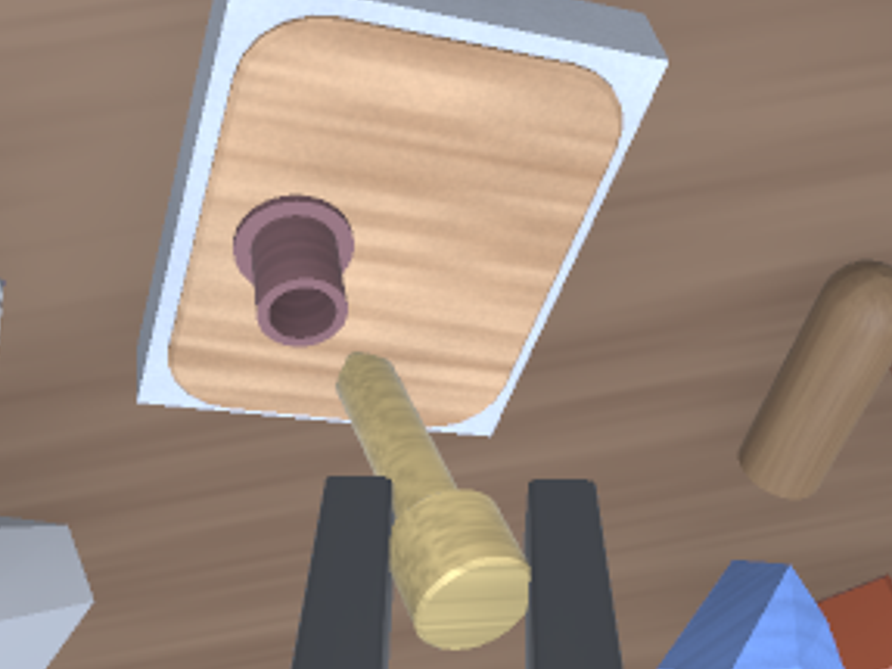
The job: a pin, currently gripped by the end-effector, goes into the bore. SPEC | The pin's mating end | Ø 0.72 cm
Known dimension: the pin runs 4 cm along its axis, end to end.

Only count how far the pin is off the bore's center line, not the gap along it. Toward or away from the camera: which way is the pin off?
Away from the camera

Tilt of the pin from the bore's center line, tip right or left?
left

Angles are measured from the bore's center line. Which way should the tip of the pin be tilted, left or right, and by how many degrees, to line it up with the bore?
Right, 11 degrees

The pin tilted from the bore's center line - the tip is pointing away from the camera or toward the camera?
away

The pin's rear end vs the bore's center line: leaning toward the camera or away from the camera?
toward

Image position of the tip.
(354, 358)

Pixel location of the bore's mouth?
(302, 313)

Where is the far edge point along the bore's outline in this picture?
(306, 338)

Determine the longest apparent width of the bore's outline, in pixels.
69

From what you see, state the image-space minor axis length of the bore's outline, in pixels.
50

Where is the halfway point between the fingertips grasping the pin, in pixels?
(459, 515)

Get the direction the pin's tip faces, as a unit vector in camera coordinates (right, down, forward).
[-0.35, -0.59, 0.73]

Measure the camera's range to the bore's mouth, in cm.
15.2 cm

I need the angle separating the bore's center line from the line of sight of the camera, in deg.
42

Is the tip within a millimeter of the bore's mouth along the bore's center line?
yes

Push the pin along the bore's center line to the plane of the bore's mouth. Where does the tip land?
(354, 356)
